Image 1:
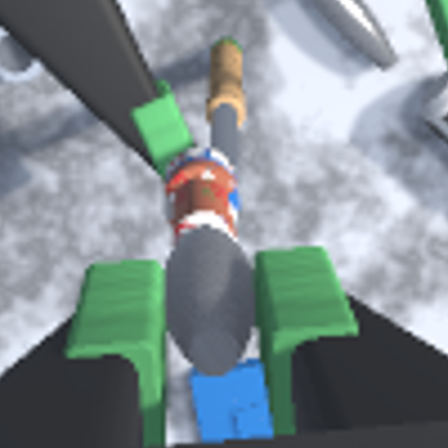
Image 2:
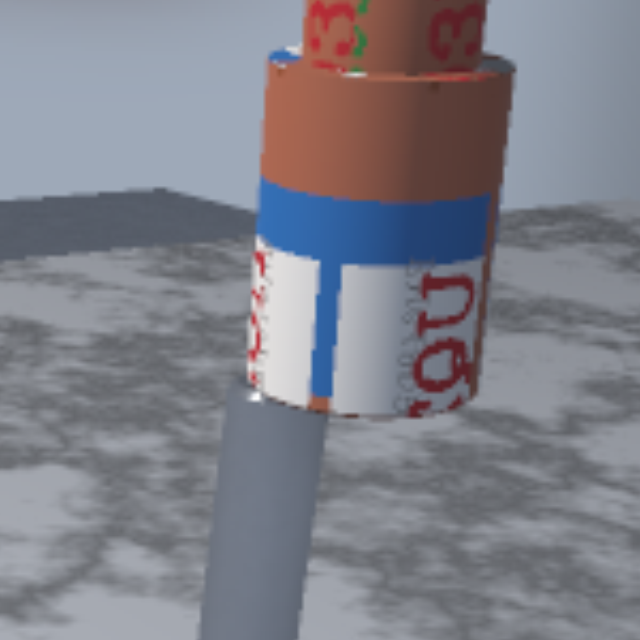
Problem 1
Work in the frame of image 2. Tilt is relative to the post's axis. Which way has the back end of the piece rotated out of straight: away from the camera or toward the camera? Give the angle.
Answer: Toward the camera, 3°

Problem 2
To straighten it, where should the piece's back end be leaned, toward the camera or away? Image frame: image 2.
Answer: It should be leaned away from the camera.

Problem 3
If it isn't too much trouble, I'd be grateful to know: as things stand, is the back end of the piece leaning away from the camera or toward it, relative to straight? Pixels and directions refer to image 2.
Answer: Toward

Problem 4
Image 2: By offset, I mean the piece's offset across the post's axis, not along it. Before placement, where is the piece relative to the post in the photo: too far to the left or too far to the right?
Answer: It's too far to the right.

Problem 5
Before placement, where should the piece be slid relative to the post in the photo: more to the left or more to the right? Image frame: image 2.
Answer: It should be slid more to the left.

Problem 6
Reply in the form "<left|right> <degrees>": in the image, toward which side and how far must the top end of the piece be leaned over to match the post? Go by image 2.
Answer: right 3

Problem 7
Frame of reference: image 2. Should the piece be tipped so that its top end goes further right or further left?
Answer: right
